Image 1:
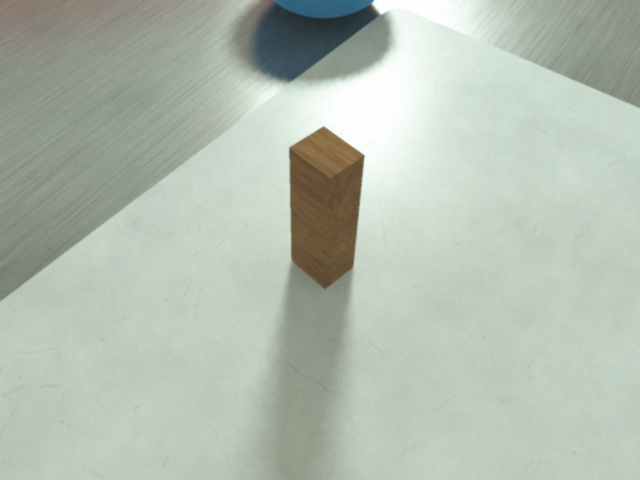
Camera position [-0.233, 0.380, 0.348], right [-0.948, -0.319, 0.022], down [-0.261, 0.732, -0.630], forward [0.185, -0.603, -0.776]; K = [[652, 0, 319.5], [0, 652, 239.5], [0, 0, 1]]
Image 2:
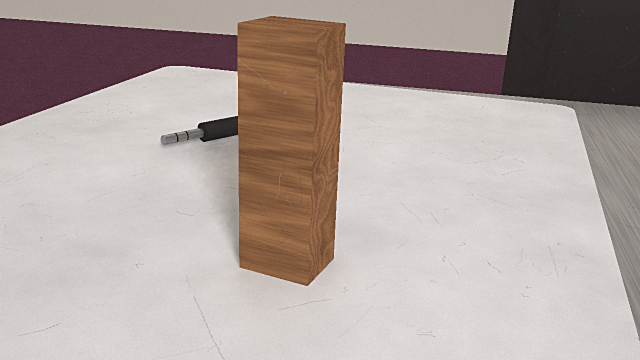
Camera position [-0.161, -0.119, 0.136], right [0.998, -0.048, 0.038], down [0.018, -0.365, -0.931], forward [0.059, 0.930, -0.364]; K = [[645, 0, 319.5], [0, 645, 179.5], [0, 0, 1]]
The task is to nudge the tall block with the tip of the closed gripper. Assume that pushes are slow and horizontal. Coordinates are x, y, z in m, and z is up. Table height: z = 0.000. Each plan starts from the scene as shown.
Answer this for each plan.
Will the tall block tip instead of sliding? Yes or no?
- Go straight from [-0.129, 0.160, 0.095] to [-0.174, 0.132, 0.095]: Yes
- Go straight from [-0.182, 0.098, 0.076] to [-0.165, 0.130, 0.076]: Yes
